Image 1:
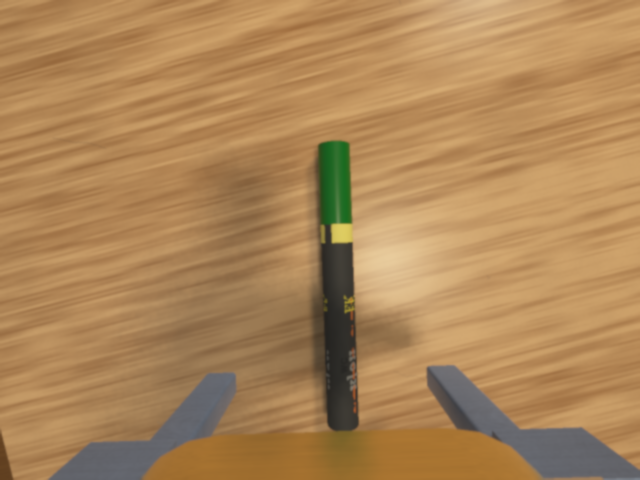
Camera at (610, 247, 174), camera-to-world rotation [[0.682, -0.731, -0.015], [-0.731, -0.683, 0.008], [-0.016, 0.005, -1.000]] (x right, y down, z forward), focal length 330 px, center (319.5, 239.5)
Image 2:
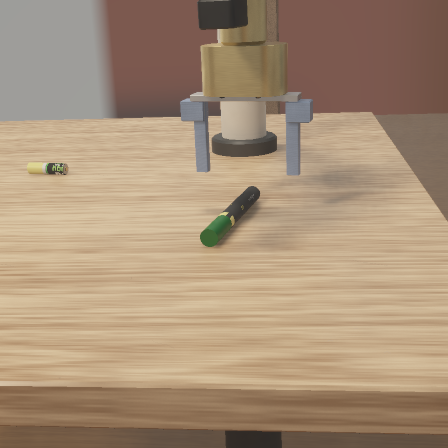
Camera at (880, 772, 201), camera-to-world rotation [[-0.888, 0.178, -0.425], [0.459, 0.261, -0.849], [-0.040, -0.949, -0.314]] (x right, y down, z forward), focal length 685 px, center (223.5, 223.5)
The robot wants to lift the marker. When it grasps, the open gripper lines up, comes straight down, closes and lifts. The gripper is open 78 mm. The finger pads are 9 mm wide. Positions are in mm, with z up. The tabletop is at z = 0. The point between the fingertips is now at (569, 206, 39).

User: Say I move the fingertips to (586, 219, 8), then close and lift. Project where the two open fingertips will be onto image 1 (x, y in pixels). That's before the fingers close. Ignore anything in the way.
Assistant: (256, 314) and (411, 308)

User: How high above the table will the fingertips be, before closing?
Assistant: 8 mm

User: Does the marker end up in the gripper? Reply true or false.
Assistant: true

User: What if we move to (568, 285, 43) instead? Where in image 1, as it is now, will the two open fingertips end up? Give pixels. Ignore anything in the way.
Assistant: (87, 254) and (280, 246)

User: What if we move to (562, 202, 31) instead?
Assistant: (236, 393) and (416, 387)

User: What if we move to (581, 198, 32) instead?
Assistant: (271, 368) and (452, 362)

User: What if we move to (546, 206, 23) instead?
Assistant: (211, 404) and (381, 398)

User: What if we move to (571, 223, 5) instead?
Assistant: (231, 328) and (383, 322)

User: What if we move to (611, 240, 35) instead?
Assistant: (248, 251) and (432, 244)

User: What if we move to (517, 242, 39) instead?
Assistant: (87, 413) and (274, 408)
